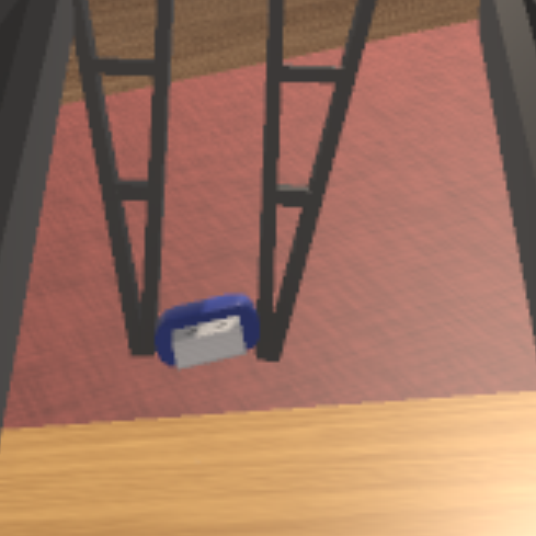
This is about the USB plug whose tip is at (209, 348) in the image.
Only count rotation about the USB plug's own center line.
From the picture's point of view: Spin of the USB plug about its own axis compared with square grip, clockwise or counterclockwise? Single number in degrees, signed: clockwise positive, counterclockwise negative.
-14

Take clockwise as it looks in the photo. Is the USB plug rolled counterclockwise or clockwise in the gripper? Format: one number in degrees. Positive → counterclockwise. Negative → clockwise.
14
